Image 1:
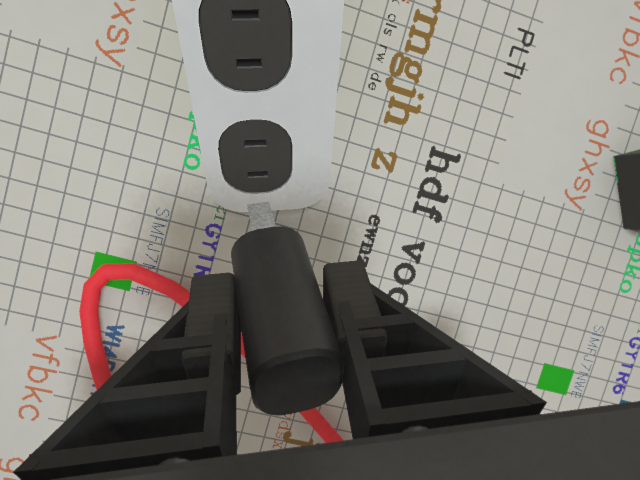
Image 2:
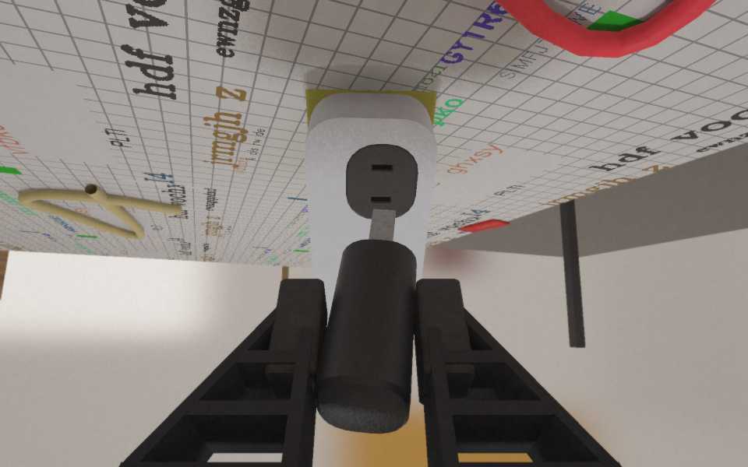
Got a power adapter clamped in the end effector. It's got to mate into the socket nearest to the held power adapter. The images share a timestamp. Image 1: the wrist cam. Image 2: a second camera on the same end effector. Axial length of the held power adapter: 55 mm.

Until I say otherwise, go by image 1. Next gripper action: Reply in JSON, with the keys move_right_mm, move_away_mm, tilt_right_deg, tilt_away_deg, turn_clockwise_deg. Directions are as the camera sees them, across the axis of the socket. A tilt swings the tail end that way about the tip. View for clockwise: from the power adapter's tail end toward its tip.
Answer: {"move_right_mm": 0.1, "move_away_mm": -2.3, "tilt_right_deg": -6, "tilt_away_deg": 5, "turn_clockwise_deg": 1}
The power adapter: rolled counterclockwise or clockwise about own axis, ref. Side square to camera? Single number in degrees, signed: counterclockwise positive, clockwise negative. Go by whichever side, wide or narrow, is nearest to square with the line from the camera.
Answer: -5
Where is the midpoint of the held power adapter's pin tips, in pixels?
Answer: (260, 221)
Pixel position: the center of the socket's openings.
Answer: (256, 159)
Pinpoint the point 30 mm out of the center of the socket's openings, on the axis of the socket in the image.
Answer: (260, 222)
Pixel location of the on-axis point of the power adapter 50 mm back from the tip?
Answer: (293, 366)
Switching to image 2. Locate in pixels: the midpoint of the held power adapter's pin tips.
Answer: (384, 227)
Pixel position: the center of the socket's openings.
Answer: (381, 184)
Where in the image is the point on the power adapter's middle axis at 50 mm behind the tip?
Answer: (364, 387)
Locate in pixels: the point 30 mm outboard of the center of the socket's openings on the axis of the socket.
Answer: (383, 239)
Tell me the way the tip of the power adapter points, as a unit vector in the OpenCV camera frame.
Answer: [0.11, -0.68, 0.72]
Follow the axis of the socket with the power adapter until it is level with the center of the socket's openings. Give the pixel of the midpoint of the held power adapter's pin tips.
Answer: (382, 178)
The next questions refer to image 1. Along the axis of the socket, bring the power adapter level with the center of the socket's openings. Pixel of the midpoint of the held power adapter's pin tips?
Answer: (256, 165)
